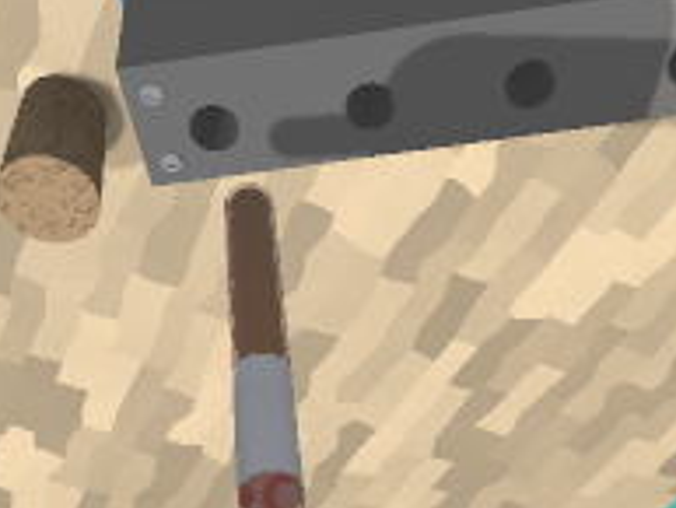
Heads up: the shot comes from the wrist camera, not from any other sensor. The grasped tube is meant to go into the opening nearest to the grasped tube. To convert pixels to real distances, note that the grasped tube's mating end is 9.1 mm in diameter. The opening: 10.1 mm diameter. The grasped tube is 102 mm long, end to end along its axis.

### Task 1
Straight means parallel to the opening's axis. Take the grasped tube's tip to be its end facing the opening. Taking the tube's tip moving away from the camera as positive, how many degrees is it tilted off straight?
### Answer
7°
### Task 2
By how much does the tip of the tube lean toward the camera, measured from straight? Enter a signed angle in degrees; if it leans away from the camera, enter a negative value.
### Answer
-7°
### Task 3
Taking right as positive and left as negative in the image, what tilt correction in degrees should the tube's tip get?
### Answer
2°
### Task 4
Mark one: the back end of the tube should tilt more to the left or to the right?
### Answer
left
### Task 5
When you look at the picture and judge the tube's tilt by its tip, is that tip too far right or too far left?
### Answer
The tip is too far left.
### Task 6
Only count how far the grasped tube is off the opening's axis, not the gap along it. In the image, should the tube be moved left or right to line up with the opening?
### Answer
Left
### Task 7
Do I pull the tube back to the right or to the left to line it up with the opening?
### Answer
left
